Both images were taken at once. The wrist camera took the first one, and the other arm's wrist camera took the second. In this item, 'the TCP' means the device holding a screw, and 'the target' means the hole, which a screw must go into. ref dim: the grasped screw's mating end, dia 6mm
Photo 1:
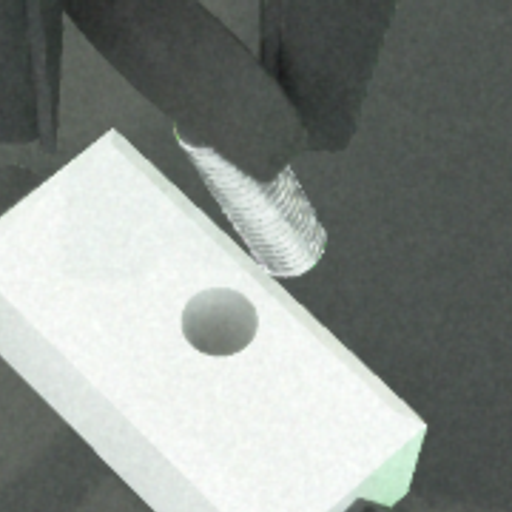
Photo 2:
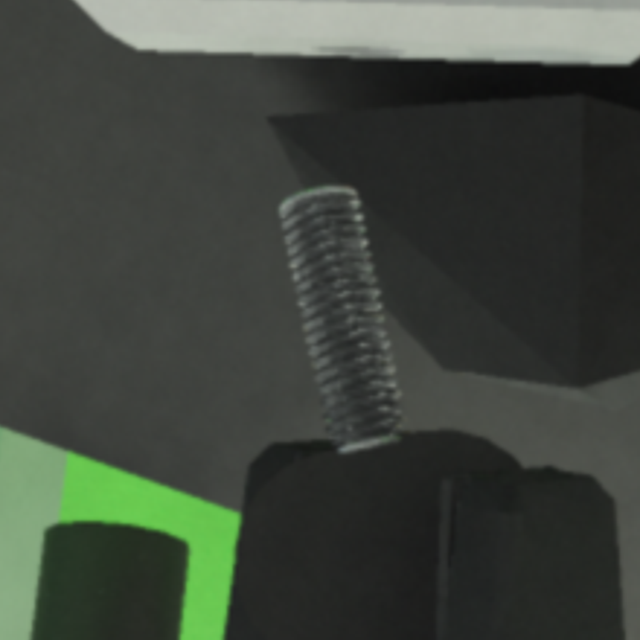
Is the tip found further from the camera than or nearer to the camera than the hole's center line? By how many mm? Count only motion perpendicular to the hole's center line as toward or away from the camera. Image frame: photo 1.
Further, 2 mm

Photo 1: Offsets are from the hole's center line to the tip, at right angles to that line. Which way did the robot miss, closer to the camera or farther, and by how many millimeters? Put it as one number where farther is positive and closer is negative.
+2 mm

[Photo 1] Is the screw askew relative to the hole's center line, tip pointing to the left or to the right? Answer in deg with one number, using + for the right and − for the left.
21
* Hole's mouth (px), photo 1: [219, 321]
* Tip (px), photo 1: [291, 246]
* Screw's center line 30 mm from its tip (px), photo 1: [154, 24]
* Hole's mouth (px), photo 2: [358, 50]
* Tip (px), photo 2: [317, 198]
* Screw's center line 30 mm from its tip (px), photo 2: [403, 601]
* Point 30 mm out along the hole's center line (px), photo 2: [345, 478]
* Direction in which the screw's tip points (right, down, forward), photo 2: [-0.21, -0.97, 0.12]
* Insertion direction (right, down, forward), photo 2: [0.03, -0.99, -0.15]
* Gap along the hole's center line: 10 mm
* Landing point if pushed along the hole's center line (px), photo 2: [321, 55]
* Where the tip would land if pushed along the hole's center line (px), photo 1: [284, 308]
